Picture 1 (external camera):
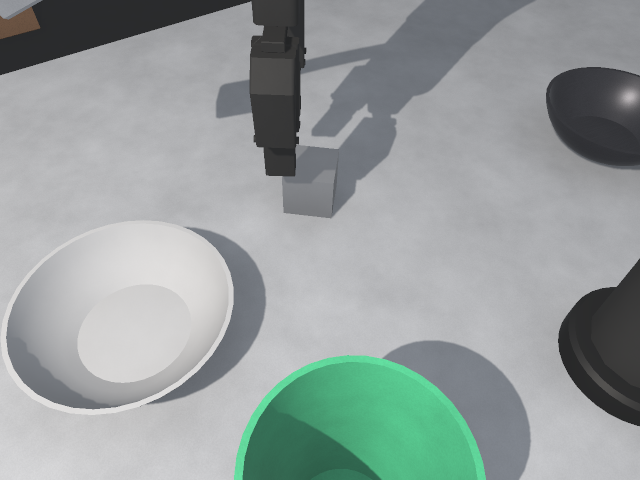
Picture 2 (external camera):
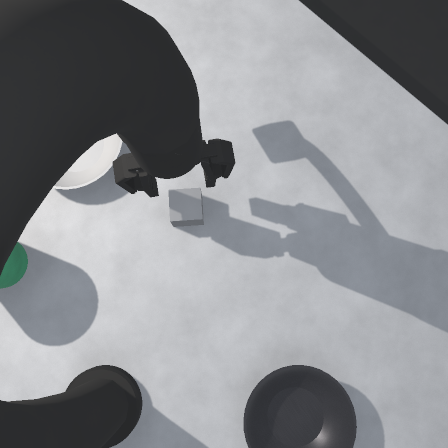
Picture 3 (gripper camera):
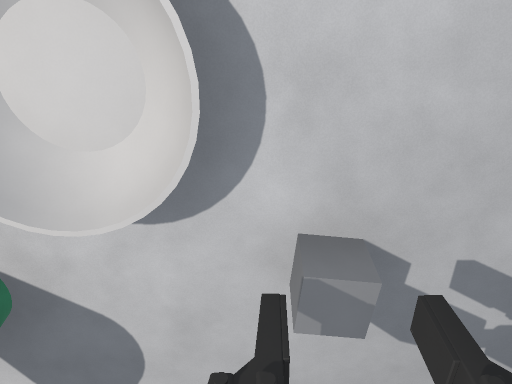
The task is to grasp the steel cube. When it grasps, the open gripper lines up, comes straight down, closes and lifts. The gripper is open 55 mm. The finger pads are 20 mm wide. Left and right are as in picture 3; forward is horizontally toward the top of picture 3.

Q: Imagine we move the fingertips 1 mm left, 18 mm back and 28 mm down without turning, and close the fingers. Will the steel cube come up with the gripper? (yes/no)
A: yes

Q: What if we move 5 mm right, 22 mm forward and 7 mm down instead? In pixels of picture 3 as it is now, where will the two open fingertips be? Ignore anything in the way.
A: [298, 261] and [430, 262]

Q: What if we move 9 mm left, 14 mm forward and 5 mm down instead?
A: [265, 276] and [394, 277]

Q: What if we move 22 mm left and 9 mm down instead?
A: [237, 296] and [358, 297]

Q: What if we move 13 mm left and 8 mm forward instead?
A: [254, 297] and [385, 298]
